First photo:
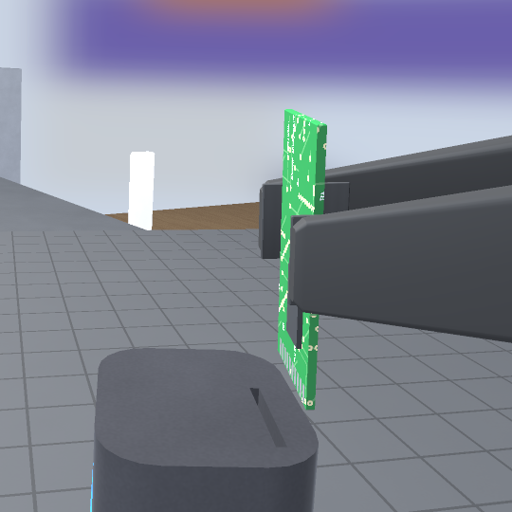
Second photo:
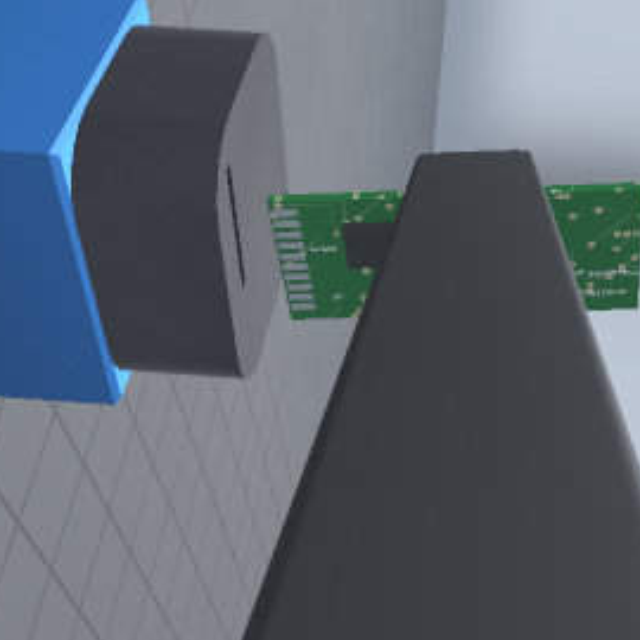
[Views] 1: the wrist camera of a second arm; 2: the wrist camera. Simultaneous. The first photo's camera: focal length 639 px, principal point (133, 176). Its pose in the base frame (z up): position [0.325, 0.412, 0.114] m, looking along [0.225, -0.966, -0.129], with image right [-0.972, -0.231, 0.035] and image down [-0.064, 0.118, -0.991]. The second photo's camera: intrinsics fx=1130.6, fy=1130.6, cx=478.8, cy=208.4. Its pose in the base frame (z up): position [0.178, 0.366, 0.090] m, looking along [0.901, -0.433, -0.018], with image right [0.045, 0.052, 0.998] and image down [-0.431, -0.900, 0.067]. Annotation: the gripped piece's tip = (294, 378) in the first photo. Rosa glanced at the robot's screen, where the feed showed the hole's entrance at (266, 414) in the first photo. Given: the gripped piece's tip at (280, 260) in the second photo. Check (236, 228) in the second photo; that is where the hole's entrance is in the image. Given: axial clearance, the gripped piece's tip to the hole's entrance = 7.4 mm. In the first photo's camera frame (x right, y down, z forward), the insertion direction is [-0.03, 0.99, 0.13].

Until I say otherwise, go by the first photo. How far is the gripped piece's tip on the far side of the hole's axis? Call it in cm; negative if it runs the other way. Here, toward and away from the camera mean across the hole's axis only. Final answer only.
0.22

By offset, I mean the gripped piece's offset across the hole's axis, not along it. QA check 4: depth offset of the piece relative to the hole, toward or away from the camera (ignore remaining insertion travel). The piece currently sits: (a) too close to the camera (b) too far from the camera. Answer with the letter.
b

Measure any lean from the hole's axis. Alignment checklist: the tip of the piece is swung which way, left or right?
right

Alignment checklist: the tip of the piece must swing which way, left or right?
left

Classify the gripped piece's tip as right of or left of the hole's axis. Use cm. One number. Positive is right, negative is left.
0.48

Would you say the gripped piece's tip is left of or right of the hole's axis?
right

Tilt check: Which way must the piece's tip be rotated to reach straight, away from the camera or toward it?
The tip must be rotated 5° toward the camera.

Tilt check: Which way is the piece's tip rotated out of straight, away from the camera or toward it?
The tip is rotated 5° away from the camera.

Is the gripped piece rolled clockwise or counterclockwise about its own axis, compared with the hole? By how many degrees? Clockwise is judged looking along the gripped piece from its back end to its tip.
clockwise, 1 degree

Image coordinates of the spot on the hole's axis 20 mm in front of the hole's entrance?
(273, 317)

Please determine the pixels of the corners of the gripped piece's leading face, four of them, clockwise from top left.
(277, 350), (284, 350), (314, 410), (305, 410)

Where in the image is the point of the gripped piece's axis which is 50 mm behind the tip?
(303, 126)

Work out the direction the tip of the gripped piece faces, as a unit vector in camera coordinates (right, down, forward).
[0.02, 0.98, 0.21]

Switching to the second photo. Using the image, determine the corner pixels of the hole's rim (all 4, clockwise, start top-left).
(229, 162), (245, 280), (242, 289), (226, 171)

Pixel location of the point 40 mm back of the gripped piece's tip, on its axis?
(557, 250)

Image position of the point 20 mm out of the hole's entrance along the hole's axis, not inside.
(371, 237)

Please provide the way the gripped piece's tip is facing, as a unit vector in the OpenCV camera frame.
[-1.00, 0.03, 0.03]

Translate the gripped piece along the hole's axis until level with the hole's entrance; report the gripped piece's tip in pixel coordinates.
(228, 256)

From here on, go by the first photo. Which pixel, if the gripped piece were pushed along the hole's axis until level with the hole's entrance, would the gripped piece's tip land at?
(292, 413)

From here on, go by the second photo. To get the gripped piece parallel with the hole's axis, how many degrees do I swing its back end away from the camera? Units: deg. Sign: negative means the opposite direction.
1
